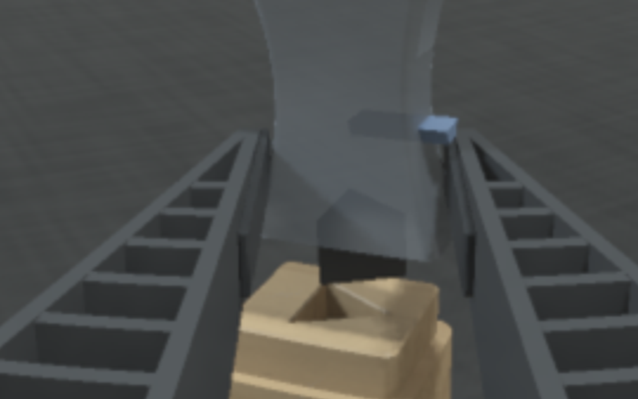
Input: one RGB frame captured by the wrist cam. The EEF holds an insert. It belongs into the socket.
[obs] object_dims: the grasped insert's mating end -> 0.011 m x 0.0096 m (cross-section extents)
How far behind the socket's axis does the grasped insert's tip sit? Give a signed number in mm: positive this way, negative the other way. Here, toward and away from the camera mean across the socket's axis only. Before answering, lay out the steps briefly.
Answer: Tip at (359, 271), socket at (335, 304)
Gap along the axis ≈ 7.3 mm
Pushed straight in, it lands at (359, 319)
Its miss has a component of 14.4 px toward the viewer
Scale that way ≈ 3.59 px/mm
Offset = 14.4 / 3.59 = 4.0 mm
So: -4.0
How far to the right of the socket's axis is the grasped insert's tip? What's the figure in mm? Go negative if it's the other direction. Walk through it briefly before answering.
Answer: Tip at (359, 271), socket at (335, 304)
Gap along the axis ≈ 7.3 mm
Pushed straight in, it lands at (359, 319)
Its miss has a component of 23.8 px to the right
Scale that way ≈ 7.65 px/mm
Offset = 23.8 / 7.65 = 3.1 mm
So: +3.1
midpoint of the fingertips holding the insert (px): (356, 157)
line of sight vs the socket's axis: 61°
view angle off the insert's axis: 62°
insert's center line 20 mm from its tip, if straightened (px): (359, 129)
